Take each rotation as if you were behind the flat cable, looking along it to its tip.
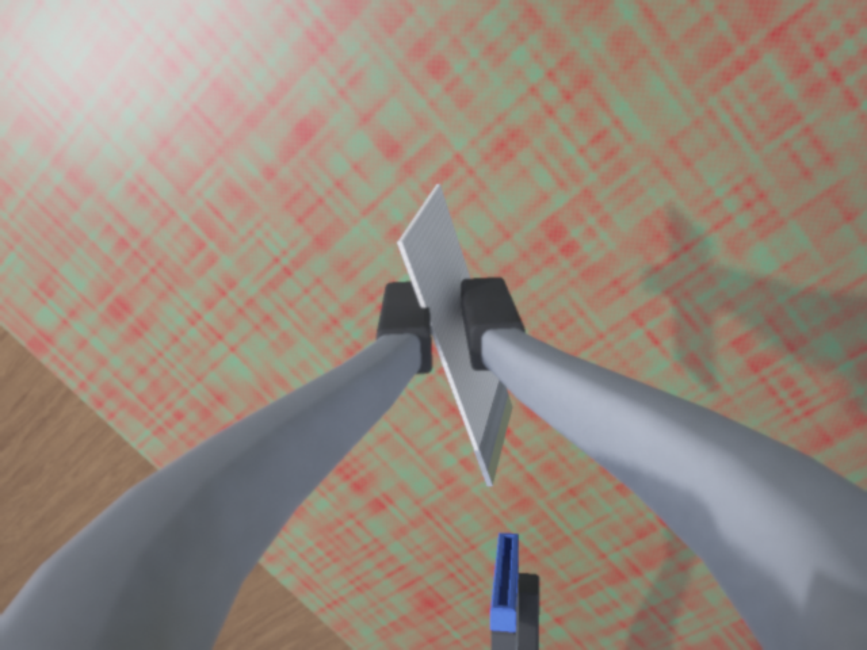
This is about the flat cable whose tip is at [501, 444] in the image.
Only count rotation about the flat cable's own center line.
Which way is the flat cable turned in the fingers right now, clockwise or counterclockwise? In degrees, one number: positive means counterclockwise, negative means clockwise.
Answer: -17

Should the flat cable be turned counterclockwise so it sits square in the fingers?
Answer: yes
